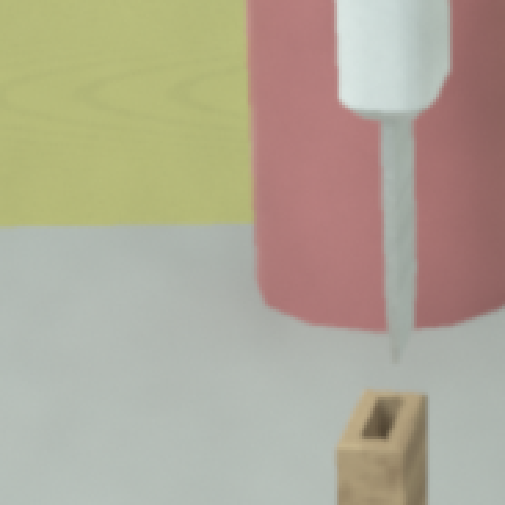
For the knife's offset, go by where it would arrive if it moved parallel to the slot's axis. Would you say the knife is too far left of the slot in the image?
No
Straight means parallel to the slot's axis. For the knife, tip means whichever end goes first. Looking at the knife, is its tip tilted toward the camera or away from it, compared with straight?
away
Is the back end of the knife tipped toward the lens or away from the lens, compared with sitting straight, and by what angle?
Toward the lens, 8°
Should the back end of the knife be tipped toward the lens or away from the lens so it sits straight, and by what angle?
Away from the lens, 8°
